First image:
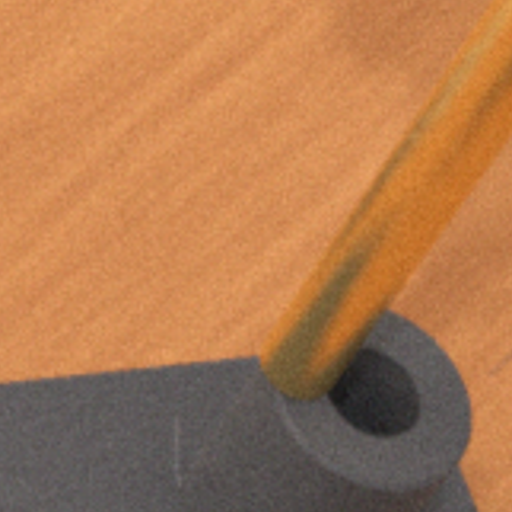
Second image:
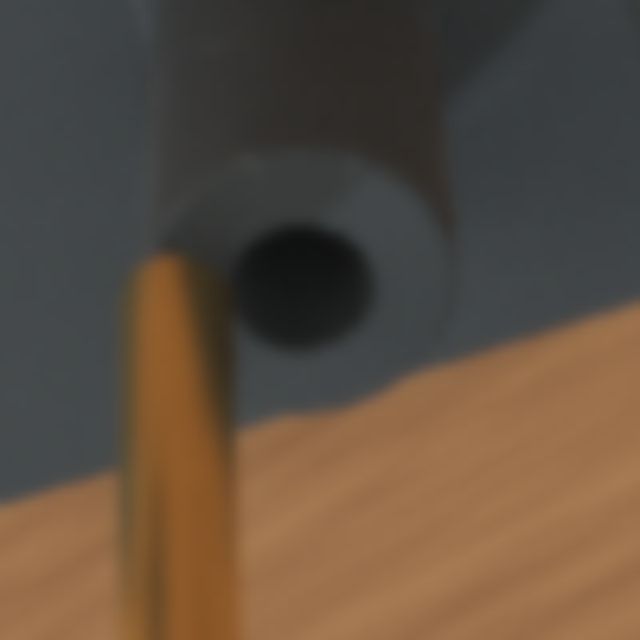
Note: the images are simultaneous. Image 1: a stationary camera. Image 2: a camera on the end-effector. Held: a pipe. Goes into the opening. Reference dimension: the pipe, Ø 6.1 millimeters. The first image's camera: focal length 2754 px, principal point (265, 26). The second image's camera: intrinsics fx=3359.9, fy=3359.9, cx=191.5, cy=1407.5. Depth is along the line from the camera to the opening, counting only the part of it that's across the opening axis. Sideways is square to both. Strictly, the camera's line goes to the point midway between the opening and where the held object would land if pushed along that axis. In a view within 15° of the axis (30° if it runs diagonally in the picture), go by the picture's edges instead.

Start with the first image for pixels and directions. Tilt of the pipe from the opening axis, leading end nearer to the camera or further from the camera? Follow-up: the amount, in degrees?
0 deg

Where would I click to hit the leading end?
(297, 364)

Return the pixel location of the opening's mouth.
(374, 390)

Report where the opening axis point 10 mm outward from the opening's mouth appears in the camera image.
(427, 318)

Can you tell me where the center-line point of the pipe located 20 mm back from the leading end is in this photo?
(404, 210)

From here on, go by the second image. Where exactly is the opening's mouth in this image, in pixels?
(301, 290)

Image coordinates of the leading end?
(176, 305)

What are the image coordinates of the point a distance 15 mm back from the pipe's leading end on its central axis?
(178, 488)

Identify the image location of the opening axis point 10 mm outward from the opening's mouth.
(307, 409)

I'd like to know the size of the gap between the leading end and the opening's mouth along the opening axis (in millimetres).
1

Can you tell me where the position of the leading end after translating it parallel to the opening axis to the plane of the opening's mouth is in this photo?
(176, 292)

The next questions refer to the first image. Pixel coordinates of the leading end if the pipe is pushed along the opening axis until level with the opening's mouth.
(292, 372)

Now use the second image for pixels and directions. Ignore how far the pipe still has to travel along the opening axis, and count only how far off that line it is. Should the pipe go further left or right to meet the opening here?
right

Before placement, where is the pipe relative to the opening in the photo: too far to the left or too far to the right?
It's too far to the left.
